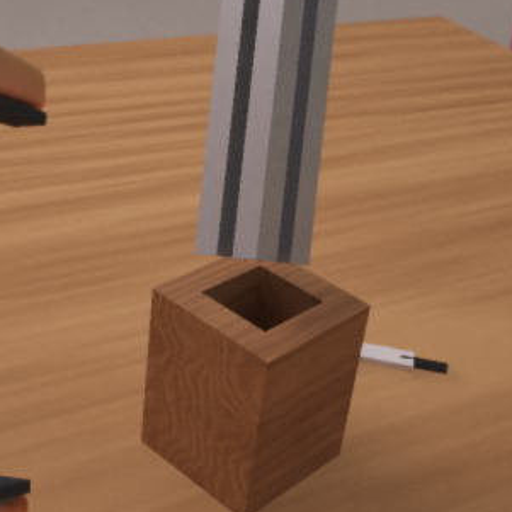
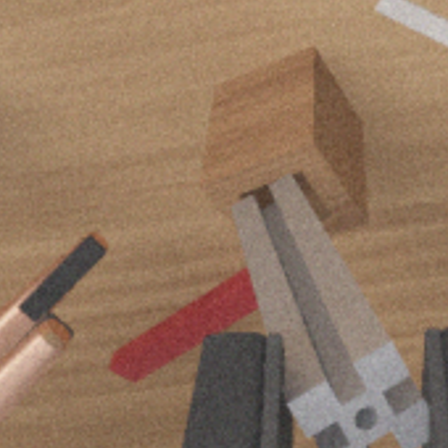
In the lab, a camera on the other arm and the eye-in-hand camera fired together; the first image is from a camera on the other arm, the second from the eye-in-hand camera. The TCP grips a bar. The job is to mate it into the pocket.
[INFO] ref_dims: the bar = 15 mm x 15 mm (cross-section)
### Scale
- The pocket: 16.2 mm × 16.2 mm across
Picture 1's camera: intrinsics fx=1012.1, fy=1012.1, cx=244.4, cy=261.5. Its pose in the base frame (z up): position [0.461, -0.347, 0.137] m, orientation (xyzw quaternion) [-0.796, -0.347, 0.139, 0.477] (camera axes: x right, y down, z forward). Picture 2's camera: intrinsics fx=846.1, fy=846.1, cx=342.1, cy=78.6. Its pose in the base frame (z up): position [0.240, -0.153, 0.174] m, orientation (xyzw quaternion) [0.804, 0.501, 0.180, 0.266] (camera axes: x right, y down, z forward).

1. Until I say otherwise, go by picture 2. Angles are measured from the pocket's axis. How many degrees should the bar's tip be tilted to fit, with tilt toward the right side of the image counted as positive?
9°

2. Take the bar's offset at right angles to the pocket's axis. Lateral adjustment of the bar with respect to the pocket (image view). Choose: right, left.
Right

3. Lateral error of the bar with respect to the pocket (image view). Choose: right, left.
Left

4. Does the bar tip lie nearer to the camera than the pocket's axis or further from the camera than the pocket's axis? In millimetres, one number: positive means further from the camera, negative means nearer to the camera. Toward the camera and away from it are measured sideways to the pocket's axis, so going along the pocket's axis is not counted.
-3

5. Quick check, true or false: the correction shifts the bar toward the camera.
False

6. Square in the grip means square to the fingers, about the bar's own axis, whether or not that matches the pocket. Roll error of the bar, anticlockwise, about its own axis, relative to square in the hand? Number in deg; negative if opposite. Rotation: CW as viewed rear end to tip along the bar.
26

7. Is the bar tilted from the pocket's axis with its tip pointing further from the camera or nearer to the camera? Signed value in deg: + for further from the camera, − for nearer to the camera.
29

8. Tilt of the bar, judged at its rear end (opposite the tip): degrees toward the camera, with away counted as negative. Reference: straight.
29°
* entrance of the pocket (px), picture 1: (262, 296)
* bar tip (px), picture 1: (251, 259)
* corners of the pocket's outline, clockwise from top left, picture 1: (200, 292), (260, 265), (323, 301), (265, 332)
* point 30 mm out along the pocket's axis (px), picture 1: (283, 149)
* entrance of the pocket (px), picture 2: (286, 205)
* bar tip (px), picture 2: (276, 217)
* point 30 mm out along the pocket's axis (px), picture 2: (281, 313)
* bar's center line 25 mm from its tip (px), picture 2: (294, 257)
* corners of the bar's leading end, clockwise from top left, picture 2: (230, 206), (290, 172), (321, 228), (263, 262)
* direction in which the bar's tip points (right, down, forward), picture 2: [-0.21, -0.15, 0.97]
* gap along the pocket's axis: 6 mm
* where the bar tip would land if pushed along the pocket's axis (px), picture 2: (277, 196)
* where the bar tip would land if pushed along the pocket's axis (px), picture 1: (247, 289)
